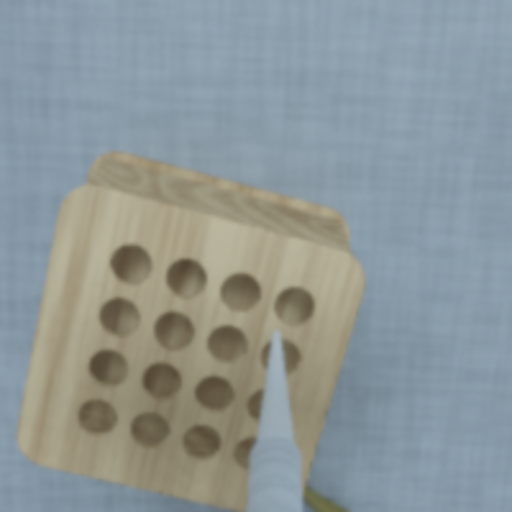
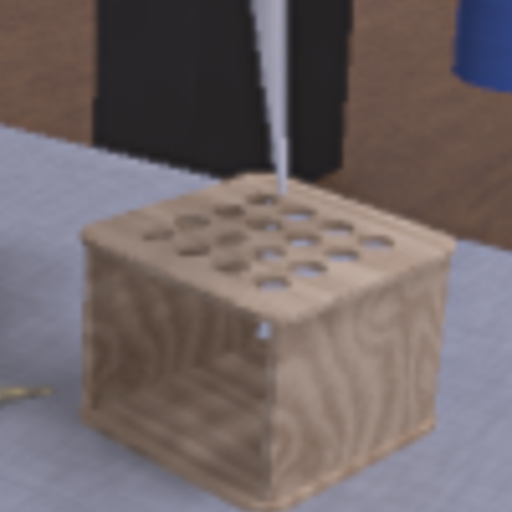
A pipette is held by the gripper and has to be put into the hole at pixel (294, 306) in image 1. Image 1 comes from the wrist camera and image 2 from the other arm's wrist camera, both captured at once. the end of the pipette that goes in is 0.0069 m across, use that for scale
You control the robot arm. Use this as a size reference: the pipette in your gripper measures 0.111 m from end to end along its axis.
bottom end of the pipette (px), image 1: (276, 333)
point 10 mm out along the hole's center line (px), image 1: (296, 319)
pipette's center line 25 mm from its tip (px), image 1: (275, 393)
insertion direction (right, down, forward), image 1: [-0.03, -0.40, 0.92]
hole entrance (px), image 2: (270, 282)
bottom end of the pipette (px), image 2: (283, 193)
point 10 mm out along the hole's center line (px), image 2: (273, 239)
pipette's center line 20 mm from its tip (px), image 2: (276, 102)
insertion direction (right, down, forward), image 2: [-0.06, 0.94, 0.33]
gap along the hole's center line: 19 mm
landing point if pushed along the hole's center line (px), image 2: (278, 275)
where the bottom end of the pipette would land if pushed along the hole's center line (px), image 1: (275, 308)
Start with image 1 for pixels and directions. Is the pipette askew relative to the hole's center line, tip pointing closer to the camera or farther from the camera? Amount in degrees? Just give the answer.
9 degrees closer
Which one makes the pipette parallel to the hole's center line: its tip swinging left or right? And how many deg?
2 degrees left
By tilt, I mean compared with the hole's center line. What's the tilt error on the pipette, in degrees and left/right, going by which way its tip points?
2° right
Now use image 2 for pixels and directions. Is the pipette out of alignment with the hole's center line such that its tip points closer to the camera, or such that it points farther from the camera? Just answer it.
closer
